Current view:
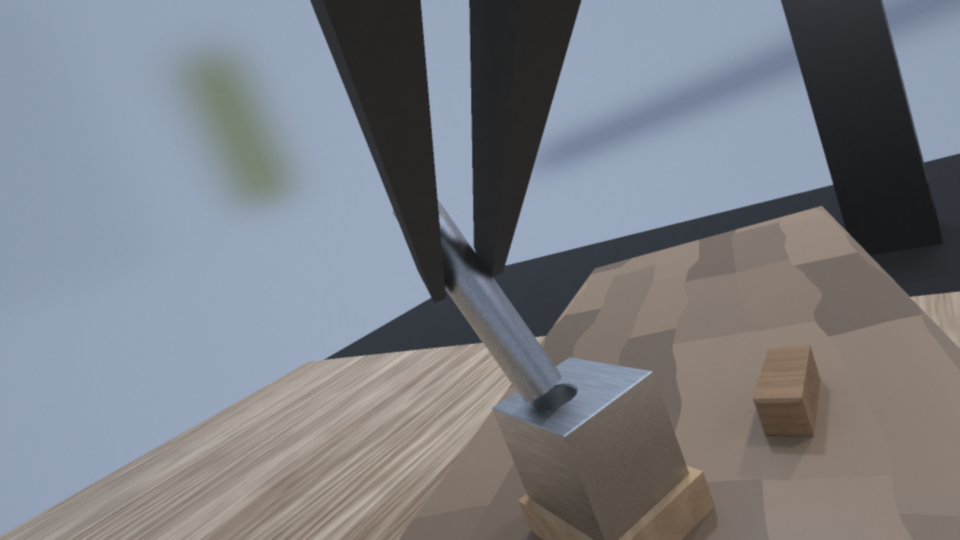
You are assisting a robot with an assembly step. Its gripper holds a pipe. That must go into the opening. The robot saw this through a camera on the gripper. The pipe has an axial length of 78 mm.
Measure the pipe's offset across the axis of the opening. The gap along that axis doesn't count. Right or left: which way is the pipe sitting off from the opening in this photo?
left
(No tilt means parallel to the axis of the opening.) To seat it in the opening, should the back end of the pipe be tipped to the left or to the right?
right
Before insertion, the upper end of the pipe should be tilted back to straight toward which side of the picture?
Right
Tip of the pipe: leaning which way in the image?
Right
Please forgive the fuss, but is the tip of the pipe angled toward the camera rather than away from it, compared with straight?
Yes
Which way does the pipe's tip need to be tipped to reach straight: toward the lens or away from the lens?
Away from the lens, by 8.8°.
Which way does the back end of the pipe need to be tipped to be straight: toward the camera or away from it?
The back end needs to be tipped toward the camera.
